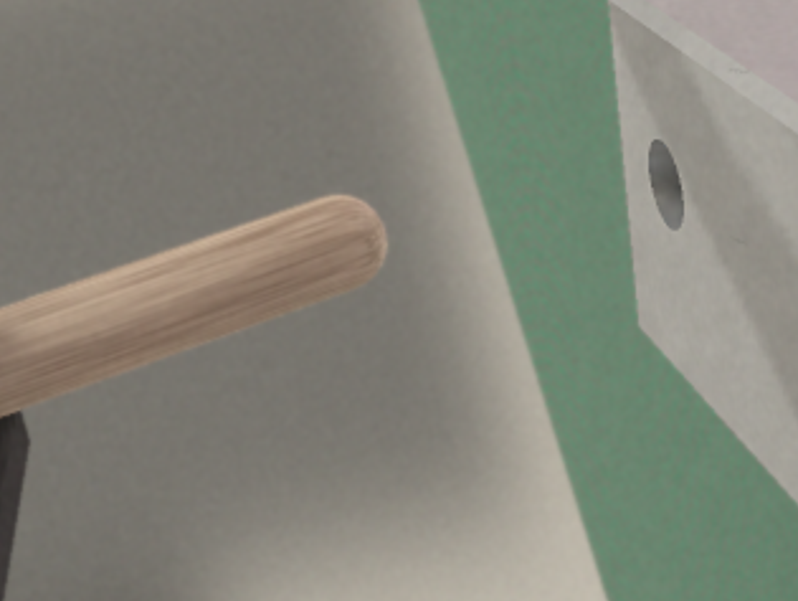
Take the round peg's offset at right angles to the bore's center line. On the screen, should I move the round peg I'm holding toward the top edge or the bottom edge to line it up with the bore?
bottom
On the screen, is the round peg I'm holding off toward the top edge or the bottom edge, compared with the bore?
top
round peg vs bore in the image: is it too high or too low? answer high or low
high
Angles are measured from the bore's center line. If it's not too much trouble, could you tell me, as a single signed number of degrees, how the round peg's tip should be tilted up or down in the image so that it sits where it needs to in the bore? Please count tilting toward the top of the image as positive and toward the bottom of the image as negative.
-6°
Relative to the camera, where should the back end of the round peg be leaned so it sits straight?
Away from the camera
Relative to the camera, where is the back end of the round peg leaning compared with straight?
Toward the camera
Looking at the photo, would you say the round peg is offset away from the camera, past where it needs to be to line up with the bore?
No
